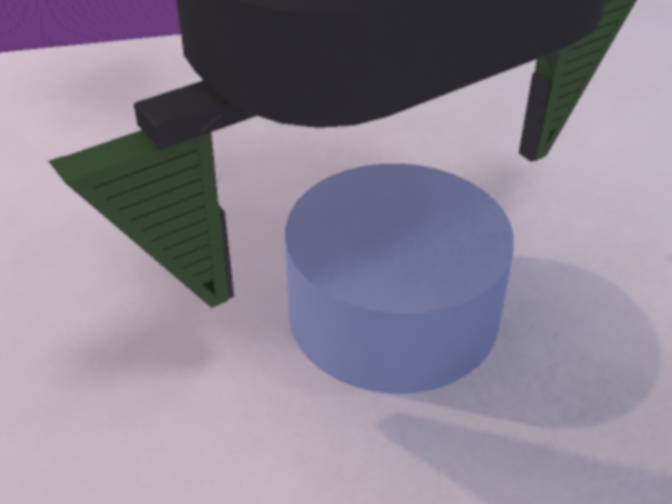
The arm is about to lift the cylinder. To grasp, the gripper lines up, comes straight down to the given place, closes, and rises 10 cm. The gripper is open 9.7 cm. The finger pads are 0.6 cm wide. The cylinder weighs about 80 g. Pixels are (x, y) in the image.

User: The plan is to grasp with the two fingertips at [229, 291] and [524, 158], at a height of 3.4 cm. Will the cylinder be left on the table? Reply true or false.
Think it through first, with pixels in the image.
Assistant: Way in: clear.
Between the pads: nothing. They close 0.3 cm short of it.
Answer: true
